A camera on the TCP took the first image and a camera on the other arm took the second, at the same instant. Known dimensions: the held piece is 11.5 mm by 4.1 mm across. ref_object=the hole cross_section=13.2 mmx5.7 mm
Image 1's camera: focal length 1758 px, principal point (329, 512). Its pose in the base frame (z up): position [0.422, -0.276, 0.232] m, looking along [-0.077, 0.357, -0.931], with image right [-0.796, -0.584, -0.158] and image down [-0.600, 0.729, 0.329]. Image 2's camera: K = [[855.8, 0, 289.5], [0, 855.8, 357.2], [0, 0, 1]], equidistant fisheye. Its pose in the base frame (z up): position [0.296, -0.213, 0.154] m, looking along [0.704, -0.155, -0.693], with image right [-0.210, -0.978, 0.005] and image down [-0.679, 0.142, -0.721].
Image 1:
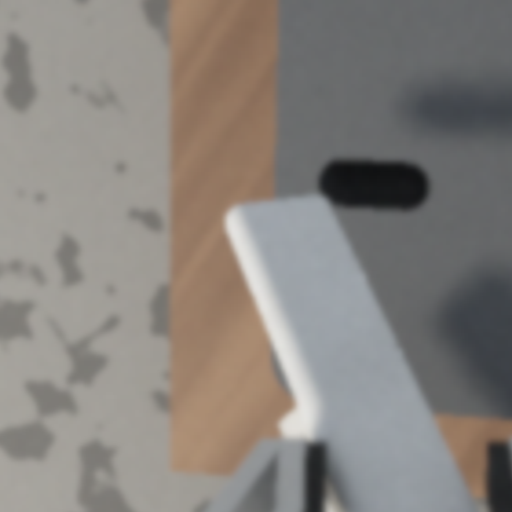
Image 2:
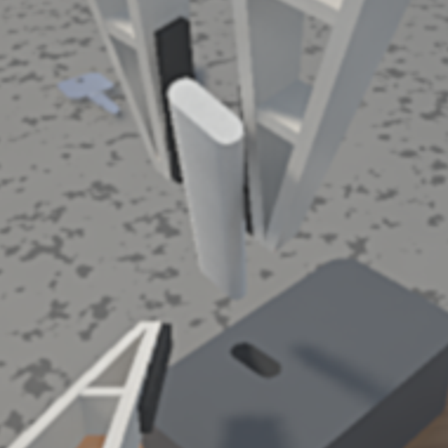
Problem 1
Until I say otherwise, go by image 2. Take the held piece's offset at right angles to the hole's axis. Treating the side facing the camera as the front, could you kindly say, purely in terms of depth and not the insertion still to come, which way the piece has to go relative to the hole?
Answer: Toward the front

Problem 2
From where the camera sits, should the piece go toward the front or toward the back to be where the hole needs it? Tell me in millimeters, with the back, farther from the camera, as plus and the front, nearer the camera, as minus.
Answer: -5.2 mm

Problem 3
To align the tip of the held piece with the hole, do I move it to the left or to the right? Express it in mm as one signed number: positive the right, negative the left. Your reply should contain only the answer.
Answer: 5.9

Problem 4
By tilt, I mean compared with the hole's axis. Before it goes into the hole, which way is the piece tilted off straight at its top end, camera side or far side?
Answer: Camera side
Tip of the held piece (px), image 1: (278, 215)
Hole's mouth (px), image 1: (373, 184)
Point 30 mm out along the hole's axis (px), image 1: (333, 231)
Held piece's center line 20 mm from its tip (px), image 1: (327, 326)
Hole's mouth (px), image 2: (255, 359)
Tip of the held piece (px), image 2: (223, 278)
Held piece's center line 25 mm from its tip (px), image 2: (218, 235)
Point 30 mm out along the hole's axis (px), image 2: (252, 245)
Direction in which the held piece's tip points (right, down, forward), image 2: [-0.04, 0.21, 0.98]
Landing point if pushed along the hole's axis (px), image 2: (227, 344)
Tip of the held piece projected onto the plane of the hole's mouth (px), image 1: (307, 188)
